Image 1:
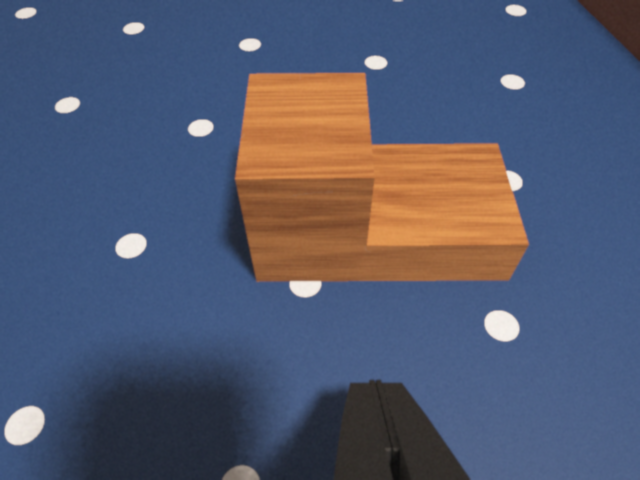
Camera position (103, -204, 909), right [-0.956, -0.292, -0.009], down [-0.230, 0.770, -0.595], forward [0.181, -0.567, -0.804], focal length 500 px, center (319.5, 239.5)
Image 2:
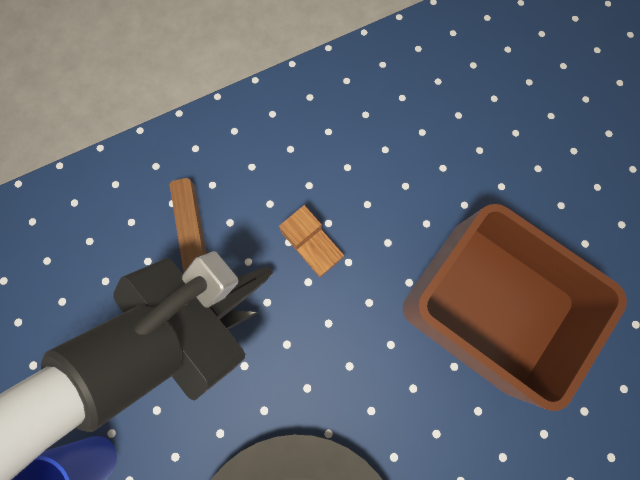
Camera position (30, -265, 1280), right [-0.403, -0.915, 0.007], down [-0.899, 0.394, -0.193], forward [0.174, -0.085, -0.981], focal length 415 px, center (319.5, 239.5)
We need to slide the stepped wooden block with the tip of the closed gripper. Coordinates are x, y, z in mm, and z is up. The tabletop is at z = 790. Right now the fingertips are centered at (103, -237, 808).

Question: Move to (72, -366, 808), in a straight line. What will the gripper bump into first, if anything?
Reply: The stepped wooden block

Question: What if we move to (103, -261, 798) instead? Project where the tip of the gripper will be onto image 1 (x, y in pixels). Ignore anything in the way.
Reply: (394, 330)

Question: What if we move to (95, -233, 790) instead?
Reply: (399, 468)
